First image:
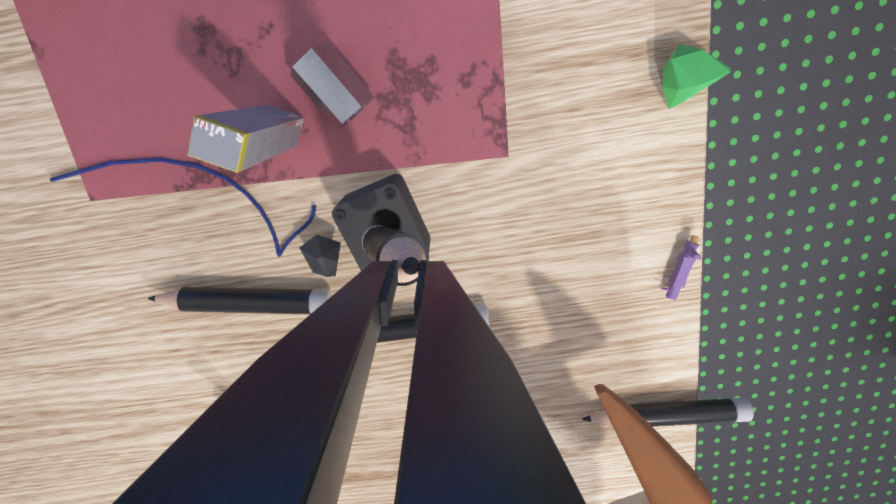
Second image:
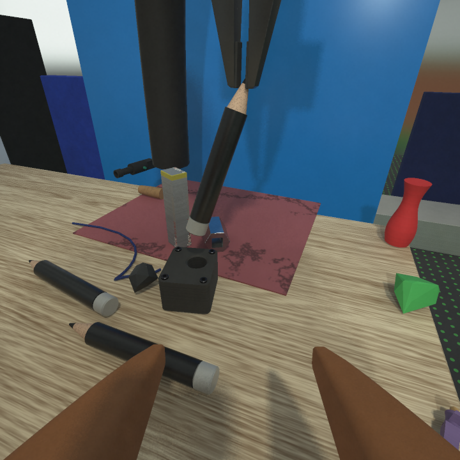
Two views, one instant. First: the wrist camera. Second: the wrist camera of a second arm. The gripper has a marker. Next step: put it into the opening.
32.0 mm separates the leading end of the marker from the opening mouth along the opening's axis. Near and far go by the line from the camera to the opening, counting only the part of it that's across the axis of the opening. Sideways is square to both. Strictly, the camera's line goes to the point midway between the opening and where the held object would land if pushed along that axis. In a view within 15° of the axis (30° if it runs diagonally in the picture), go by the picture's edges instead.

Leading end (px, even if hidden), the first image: [378, 241]
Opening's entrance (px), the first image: [385, 224]
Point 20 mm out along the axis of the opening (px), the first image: [380, 234]
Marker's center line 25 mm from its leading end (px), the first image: [382, 244]
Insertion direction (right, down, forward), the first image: [0.00, -0.35, 0.94]
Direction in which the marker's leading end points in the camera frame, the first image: [-0.23, -0.08, 0.97]
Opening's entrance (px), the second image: [197, 261]
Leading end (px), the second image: [195, 231]
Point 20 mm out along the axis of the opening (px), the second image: [196, 243]
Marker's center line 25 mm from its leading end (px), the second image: [204, 205]
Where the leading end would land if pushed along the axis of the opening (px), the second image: [197, 261]
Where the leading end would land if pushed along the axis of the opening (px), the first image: [385, 224]

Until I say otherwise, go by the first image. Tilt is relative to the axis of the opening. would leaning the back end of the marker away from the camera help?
yes

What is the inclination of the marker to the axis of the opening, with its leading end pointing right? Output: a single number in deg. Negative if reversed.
-5.5

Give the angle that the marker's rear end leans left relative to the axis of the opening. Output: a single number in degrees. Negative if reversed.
-5.5
